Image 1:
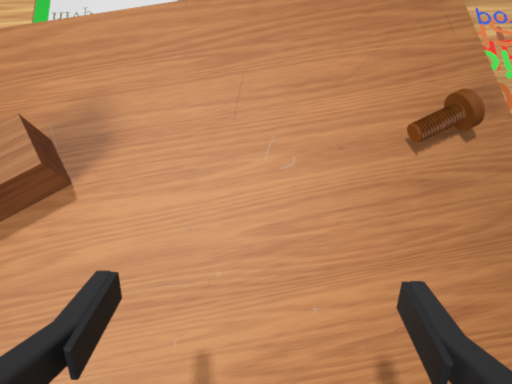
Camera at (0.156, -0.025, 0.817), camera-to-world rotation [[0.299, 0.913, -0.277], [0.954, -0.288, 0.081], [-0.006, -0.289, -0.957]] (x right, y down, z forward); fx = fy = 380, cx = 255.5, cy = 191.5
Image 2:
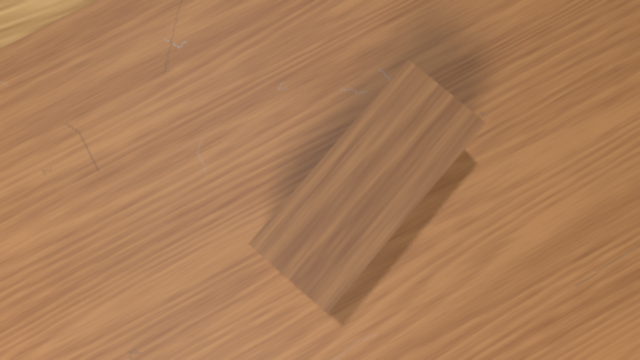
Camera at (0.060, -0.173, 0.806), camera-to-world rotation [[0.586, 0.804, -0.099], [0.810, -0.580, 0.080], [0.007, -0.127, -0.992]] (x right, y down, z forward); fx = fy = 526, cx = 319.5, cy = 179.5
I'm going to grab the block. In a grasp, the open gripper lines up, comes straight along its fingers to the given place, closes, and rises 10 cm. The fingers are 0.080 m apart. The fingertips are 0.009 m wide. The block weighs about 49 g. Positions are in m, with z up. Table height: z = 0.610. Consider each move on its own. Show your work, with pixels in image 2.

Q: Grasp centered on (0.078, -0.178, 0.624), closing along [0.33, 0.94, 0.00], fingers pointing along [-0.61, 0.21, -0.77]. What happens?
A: Open fingertips: (220, 334) and (447, 265)
Their height above the table: 0.014 m
Way in: clear.
The fingers overlap it by 0.007 m from their tips.
They meet a corner or a slope.
That's too steep for friction to hold.
Answer: It slips out as the fingers close.

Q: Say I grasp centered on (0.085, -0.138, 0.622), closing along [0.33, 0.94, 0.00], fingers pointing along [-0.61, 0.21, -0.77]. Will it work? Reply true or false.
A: Open fingertips: (330, 280) and (549, 214)
Their height above the table: 0.012 m
Way in: a finger hits the block at (326, 310).
Answer: false

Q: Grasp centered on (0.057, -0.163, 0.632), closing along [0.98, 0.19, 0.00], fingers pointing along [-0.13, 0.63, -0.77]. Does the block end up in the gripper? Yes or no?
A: Open fingertips: (249, 140) and (428, 306)
Their height above the table: 0.022 m
Way in: clear.
The fingers overlap it by 0.018 m from their tips.
Width at the pads: 0.032 m
Once gripped, the pads press on it head-on.
Weight: about 49 g
Center of mass: (364, 188)
The pads can hold that.
Answer: Yes

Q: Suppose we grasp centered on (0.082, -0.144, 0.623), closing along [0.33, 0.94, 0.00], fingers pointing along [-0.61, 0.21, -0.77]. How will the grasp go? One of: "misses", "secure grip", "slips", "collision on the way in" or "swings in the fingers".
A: Open fingertips: (312, 282) and (533, 215)
Their height above the table: 0.013 m
Way in: a finger hits the block at (315, 299).
Answer: collision on the way in

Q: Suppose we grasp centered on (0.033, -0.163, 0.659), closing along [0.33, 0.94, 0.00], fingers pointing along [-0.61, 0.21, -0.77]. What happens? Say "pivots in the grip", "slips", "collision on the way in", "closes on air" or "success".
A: Open fingertips: (153, 190) and (425, 111)
Their height above the table: 0.049 m
Way in: clear.
Between the pads: nothing. They close 0.017 m short of it.
Answer: closes on air
